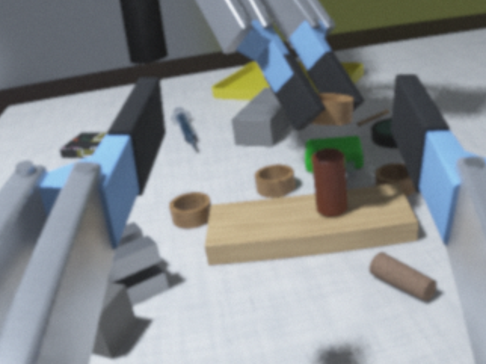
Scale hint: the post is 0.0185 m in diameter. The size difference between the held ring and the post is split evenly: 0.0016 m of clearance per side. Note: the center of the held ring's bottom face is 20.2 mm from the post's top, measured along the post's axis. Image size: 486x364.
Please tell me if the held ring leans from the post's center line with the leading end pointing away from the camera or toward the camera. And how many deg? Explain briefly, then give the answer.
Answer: If it were straight, the held ring would be seen about 69° from end-on
It's seen about 78° from end-on
Its back end leans 78 - 69 = 9° away from the camera, so its leading end points toward the camera
So: toward, 9°
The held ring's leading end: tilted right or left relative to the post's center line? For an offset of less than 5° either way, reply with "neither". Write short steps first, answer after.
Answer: Leading end at (326, 120)
10 mm back along its center line: (327, 101)
If it were straight, that would be at (325, 102)
The difference has a component of 2.4 px right
At about 1.86 px/mm, that's 2.4 / 1.86 = 1.3 mm
Its back end leans asin(1.3 / 10) = 7° that way, so its leading end points left
So: left
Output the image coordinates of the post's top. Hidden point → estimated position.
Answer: (327, 153)
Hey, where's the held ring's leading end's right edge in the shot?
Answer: (352, 121)
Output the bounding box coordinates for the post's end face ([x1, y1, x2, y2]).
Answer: [314, 147, 340, 158]
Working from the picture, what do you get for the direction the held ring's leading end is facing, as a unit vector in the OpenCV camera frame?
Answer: [-0.03, 0.99, 0.16]
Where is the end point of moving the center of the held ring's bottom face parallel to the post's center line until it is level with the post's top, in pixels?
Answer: (329, 153)
